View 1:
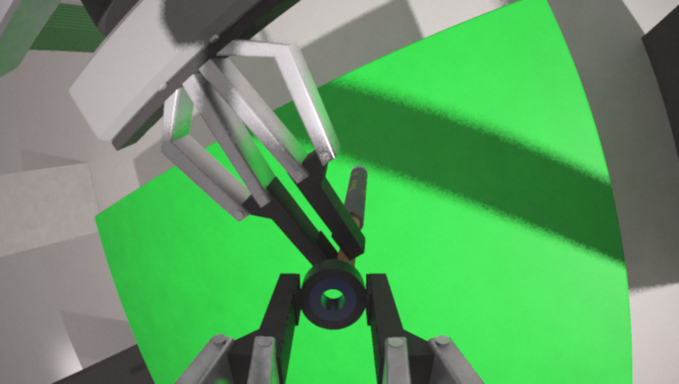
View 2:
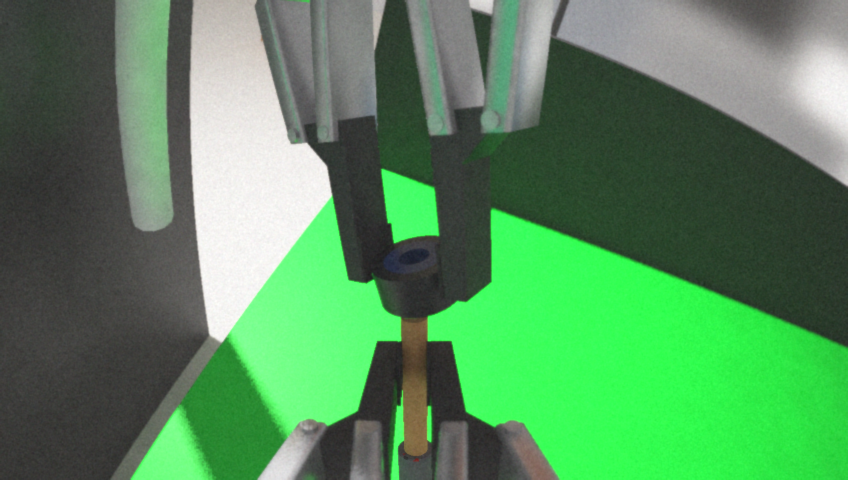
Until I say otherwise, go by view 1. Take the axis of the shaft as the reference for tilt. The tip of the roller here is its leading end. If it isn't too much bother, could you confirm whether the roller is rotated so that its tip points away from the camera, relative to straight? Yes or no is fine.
Yes
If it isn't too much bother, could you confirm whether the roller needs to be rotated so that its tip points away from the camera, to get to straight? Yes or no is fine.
No
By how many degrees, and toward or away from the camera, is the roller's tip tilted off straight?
14 degrees, away from the camera.
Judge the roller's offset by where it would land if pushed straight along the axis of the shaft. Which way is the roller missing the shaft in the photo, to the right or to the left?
It's missing it to the left.
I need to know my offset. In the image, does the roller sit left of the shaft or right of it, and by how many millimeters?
Left of it, 4 mm
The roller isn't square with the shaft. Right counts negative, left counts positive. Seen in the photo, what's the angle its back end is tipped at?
-3°
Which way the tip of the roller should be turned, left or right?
It should be turned to the right.
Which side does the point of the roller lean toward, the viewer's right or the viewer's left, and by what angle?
The viewer's left, 3°
